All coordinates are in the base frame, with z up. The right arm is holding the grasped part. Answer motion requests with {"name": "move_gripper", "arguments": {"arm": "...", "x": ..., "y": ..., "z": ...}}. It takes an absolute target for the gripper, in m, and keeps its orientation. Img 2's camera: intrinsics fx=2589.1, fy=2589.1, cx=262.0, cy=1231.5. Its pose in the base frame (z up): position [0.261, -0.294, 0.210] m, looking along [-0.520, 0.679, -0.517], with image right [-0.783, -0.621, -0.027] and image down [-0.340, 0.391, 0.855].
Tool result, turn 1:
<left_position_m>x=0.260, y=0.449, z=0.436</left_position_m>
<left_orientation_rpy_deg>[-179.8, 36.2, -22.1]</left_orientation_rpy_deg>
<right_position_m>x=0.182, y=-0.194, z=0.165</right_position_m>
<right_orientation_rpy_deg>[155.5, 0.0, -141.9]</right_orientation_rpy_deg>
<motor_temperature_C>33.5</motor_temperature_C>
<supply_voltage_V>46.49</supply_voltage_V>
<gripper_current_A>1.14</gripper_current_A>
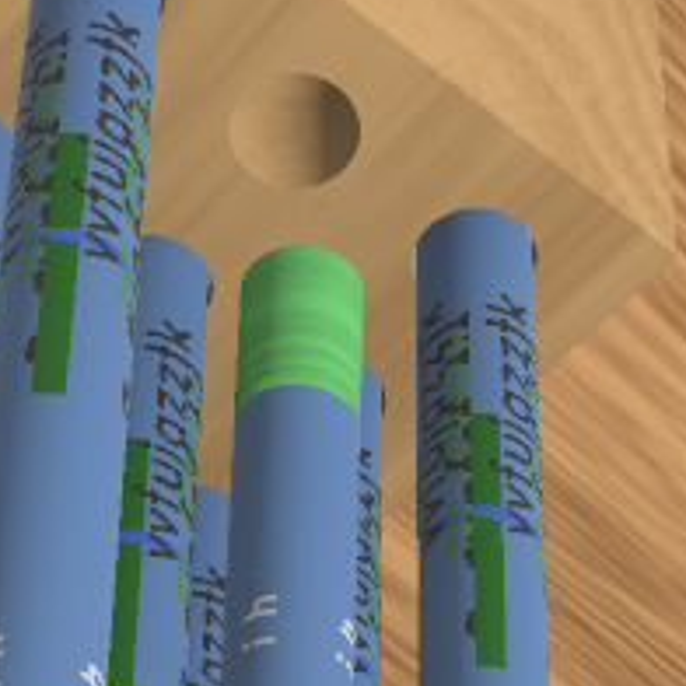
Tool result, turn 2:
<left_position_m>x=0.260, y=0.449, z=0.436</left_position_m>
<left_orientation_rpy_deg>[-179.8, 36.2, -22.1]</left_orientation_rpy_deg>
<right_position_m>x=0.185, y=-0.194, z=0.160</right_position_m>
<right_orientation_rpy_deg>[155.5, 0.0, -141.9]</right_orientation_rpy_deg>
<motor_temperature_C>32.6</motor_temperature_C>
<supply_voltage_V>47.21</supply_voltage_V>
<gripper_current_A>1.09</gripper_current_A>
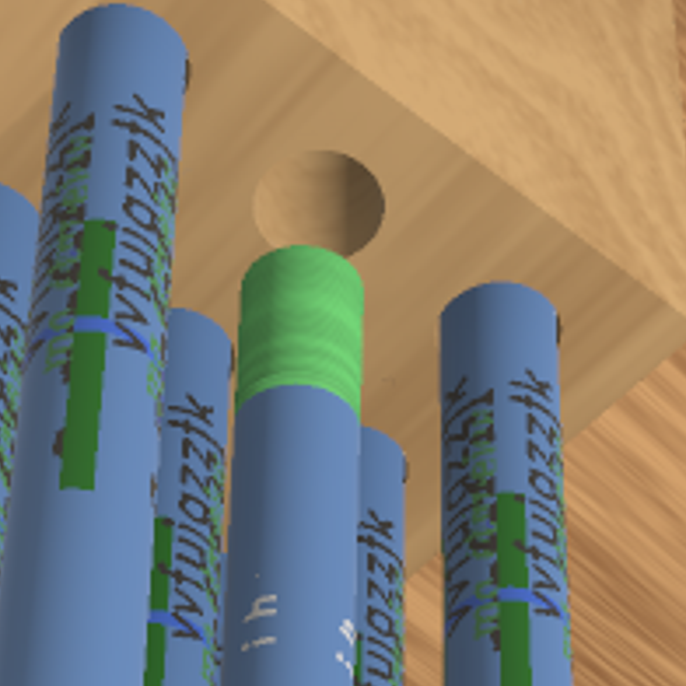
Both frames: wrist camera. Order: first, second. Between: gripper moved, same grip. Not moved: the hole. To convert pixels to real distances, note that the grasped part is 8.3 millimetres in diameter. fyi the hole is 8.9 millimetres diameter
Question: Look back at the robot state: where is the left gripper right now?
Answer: x=0.260, y=0.449, z=0.436
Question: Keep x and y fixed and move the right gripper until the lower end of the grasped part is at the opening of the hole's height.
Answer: {"name": "move_gripper", "arguments": {"arm": "right", "x": 0.185, "y": -0.194, "z": 0.155}}
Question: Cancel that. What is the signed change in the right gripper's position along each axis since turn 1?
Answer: x=0.003, y=0.000, z=-0.005
